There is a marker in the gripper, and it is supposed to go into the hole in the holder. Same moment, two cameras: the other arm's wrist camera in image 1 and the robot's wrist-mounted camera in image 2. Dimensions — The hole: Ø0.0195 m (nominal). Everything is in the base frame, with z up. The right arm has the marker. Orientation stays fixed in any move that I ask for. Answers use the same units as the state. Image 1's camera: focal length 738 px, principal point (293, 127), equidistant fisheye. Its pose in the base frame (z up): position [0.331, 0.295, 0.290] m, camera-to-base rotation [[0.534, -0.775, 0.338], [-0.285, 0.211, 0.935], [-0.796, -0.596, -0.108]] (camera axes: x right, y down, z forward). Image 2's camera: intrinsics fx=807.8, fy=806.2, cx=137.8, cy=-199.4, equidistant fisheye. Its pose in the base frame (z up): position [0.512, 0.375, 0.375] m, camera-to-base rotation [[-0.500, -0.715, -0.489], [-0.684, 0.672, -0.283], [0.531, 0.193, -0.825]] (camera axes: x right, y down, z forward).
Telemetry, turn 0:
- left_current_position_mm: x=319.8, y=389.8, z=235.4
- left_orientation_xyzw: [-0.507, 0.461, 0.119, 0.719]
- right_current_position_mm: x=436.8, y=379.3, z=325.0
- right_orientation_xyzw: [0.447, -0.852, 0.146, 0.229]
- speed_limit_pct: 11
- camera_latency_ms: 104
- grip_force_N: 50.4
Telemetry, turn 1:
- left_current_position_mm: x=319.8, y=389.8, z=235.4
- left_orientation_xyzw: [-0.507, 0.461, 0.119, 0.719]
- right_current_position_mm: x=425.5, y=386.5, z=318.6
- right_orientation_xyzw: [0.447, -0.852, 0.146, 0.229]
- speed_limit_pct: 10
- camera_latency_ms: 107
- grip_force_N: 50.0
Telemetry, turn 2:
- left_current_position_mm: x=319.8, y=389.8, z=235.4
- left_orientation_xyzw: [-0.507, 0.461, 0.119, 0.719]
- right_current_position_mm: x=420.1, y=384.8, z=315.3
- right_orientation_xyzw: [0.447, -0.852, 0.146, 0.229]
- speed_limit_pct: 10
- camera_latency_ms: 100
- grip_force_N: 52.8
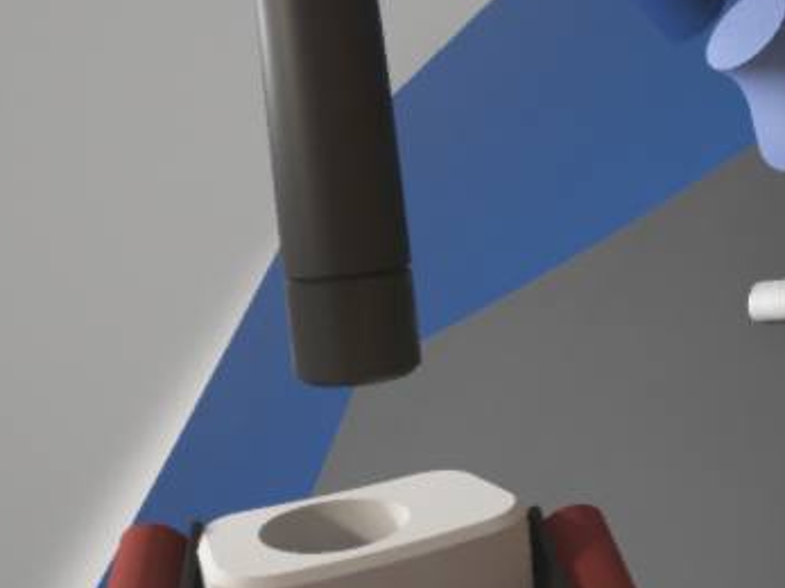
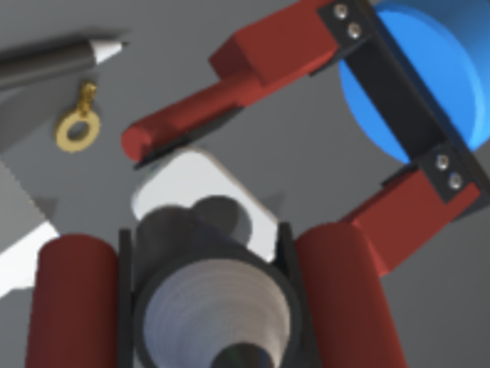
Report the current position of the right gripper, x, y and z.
x=420.1, y=384.8, z=315.3
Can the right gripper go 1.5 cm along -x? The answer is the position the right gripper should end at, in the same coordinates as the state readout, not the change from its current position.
x=405.1, y=384.8, z=315.3
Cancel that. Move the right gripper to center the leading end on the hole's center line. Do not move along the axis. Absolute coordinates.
x=413.7, y=376.0, z=322.3
